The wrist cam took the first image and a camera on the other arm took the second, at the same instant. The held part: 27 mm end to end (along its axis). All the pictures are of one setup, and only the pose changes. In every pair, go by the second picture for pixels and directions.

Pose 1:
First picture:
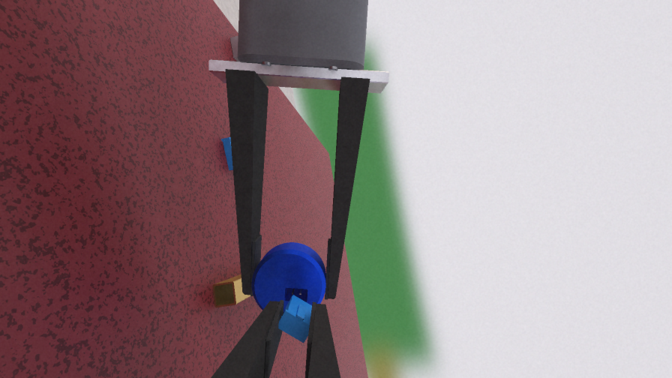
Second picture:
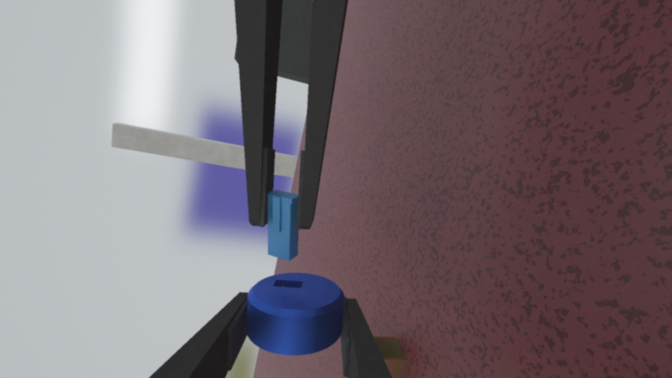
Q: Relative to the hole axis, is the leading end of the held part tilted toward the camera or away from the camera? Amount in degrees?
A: away, 9 deg
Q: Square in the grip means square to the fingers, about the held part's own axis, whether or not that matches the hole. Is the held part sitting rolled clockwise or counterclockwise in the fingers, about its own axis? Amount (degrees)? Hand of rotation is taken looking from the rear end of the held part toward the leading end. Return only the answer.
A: clockwise, 27 deg
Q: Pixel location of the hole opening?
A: (288, 283)
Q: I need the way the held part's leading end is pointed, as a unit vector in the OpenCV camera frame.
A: [-0.06, 0.97, 0.25]

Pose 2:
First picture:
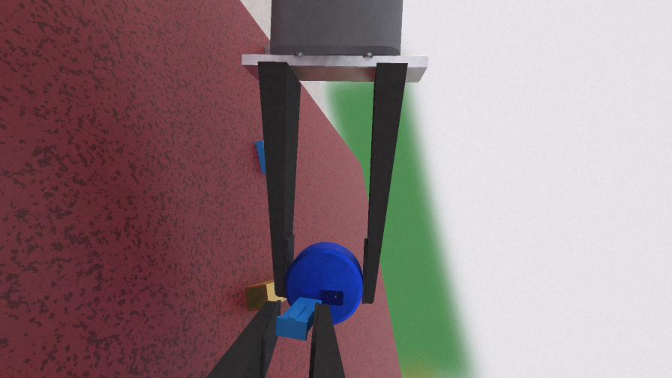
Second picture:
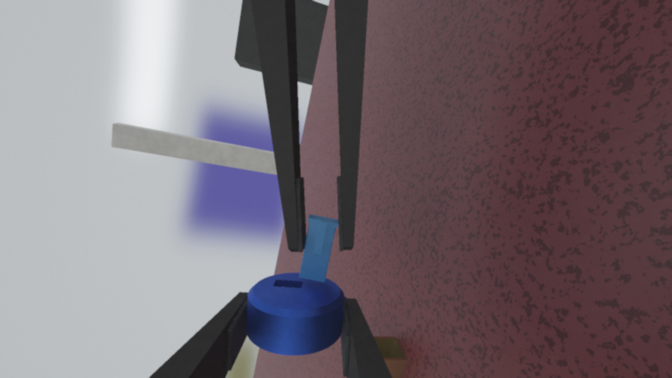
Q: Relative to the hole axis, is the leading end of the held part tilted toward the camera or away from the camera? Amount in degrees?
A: away, 3 deg
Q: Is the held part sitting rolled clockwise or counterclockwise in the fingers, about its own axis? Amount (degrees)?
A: clockwise, 1 deg
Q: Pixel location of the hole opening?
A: (288, 283)
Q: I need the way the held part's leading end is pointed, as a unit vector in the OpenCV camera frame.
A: [-0.19, 0.97, 0.13]

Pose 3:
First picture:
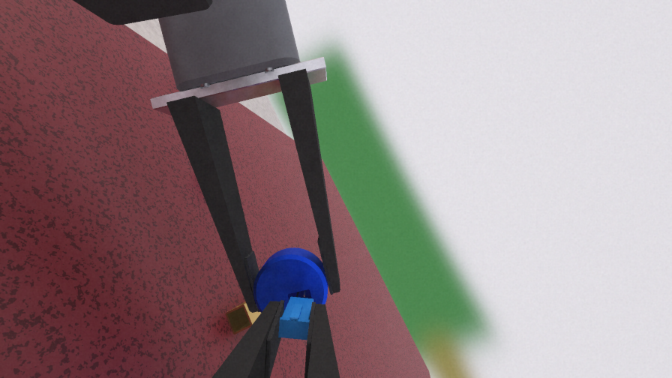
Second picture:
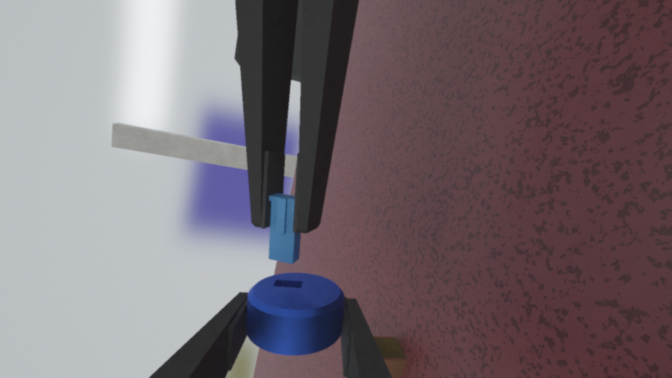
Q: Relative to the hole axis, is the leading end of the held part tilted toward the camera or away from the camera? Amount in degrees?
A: away, 4 deg
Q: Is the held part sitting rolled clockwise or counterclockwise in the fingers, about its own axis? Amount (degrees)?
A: clockwise, 1 deg
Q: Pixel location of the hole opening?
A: (288, 283)
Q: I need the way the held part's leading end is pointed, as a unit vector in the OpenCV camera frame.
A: [-0.08, 0.98, 0.16]

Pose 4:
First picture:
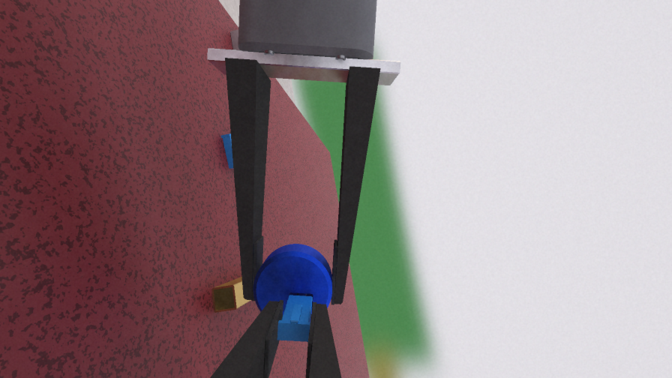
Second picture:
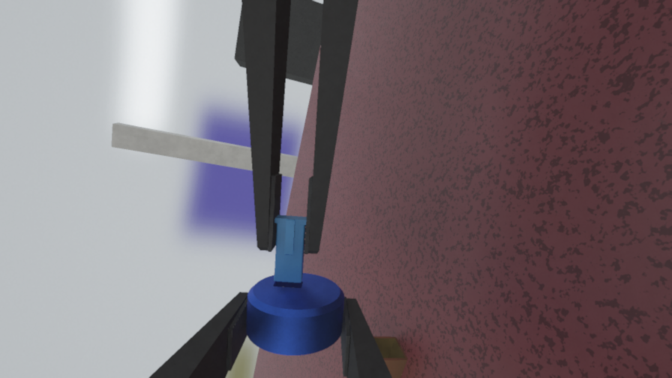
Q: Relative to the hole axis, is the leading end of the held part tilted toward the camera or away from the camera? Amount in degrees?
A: 0 deg
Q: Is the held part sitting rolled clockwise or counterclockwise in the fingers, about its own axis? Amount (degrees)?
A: 0 deg
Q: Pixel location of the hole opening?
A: (288, 283)
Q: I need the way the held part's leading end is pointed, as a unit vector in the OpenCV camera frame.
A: [-0.07, 0.99, 0.09]
